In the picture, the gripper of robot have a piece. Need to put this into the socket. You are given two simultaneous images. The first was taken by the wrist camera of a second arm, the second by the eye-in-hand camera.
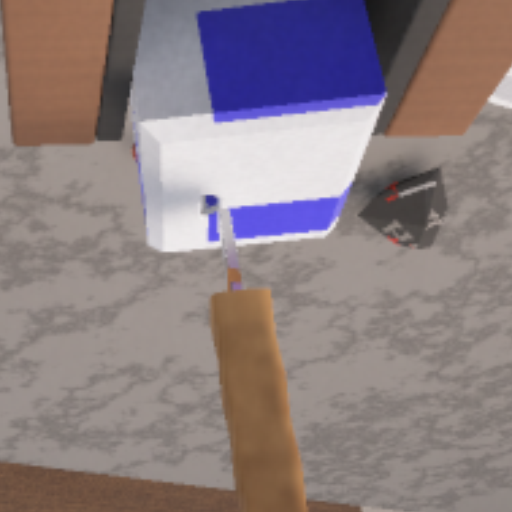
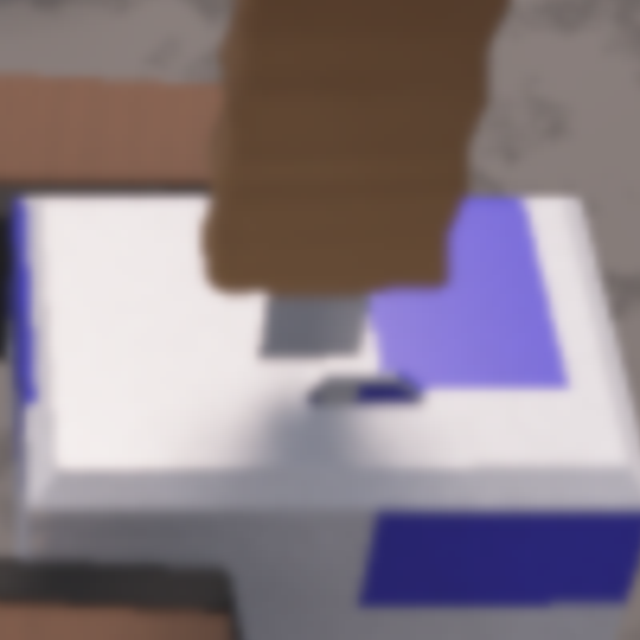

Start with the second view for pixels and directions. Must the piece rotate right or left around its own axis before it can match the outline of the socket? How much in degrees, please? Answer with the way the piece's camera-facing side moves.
1° left
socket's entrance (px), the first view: (210, 206)
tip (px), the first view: (223, 216)
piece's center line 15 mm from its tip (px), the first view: (251, 384)
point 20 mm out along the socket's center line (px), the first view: (245, 425)
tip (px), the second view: (306, 352)
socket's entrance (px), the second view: (365, 389)
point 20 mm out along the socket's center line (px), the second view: (412, 147)
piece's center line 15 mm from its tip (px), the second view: (337, 171)
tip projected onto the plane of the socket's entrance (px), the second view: (302, 377)
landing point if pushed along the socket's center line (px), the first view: (219, 193)
